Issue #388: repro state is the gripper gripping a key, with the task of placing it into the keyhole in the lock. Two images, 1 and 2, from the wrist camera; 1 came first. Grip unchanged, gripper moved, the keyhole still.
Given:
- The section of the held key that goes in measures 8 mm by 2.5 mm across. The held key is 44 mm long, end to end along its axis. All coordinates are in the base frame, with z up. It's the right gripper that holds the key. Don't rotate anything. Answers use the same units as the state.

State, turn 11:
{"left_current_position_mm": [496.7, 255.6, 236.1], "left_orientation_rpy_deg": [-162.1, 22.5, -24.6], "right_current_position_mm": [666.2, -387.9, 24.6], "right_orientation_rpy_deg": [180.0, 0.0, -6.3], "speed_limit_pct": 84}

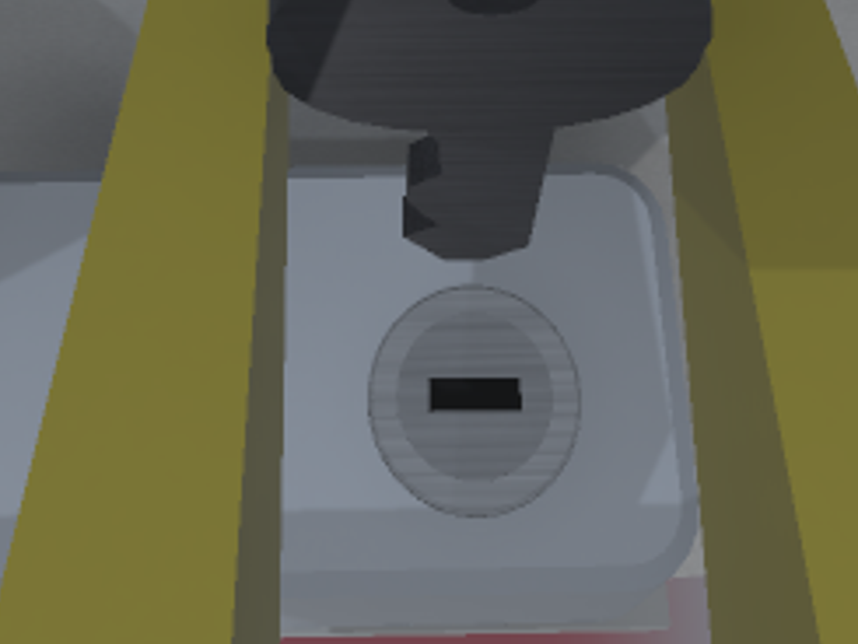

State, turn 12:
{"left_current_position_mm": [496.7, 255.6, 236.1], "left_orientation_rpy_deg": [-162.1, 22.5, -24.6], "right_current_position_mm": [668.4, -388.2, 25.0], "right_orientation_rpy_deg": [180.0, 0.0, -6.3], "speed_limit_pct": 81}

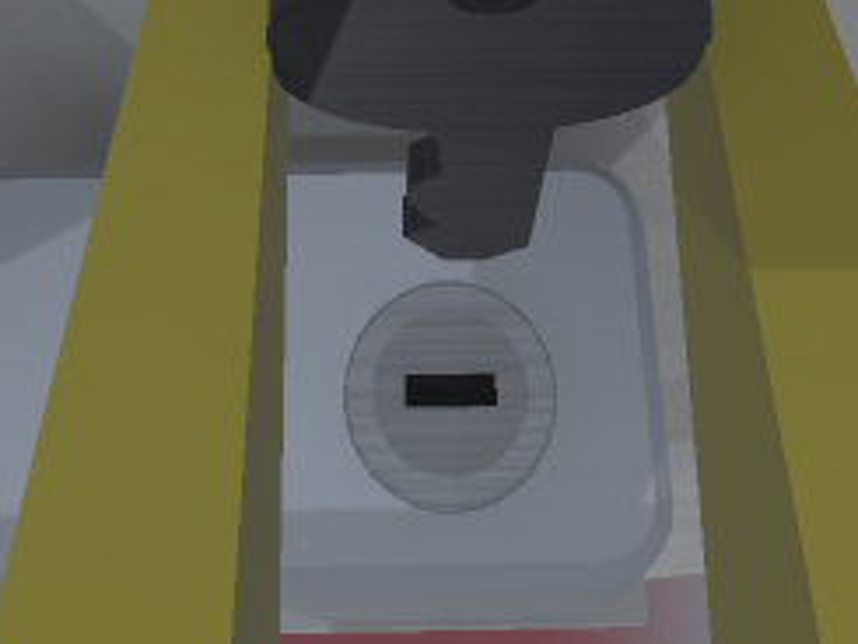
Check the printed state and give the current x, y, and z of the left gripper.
[496.7, 255.6, 236.1]
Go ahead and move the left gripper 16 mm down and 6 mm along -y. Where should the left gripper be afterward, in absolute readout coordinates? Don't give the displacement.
[496.7, 249.6, 220.1]
